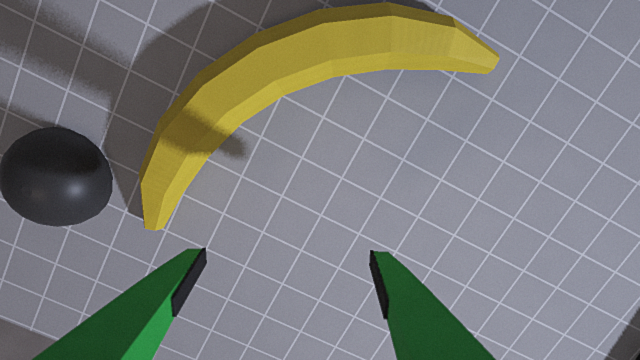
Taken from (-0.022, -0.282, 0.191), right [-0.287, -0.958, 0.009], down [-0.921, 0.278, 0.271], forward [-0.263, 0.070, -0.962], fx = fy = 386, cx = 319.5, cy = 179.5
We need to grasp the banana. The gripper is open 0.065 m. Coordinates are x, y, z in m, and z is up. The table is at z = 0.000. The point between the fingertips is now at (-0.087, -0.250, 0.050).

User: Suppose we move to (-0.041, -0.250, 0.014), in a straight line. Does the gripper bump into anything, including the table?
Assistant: Yes.
